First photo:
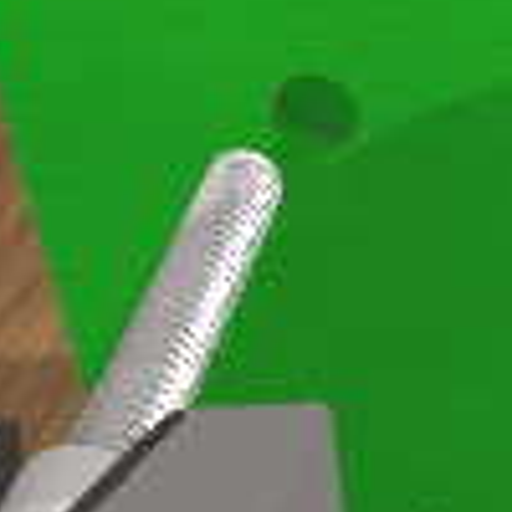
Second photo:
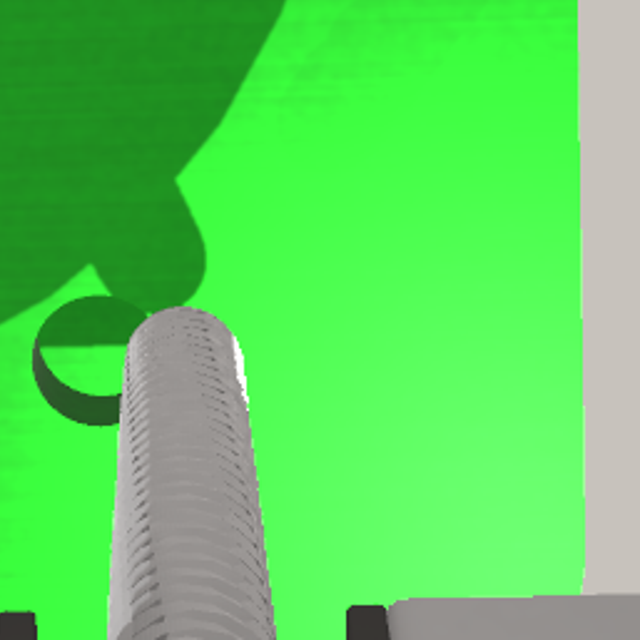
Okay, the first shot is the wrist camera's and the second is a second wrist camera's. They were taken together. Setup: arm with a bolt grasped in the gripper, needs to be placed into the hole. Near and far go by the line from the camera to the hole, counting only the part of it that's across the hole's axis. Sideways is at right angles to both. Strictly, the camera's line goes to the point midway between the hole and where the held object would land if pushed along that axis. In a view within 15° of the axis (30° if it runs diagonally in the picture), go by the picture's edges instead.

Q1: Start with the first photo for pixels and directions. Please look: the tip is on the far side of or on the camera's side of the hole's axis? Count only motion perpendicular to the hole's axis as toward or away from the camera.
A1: Far side

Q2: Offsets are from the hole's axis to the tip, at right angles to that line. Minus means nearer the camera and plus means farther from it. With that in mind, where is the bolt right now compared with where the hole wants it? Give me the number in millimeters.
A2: +4.2 mm

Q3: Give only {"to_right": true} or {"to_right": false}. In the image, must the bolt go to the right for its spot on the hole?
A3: {"to_right": true}

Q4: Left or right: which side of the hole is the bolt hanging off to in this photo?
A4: left

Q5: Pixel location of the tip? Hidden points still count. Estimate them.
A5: [246, 181]

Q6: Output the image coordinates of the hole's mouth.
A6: [314, 114]

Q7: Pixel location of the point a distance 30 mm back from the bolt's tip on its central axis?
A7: [137, 411]

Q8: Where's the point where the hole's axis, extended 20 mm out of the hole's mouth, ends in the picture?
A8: [258, 243]

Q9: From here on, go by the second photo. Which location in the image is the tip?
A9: [182, 361]

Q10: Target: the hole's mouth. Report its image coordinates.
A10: [98, 361]

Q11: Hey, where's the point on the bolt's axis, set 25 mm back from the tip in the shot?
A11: [189, 579]

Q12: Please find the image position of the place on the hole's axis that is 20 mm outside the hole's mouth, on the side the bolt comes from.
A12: [84, 511]

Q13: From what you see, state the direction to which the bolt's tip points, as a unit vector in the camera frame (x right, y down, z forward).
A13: [0.03, -0.09, 1.00]

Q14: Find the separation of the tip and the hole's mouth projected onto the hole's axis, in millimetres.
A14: 6.7 mm

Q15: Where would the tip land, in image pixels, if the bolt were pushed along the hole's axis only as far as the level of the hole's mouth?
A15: [181, 320]

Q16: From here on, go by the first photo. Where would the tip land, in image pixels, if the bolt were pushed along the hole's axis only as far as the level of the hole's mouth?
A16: [265, 141]
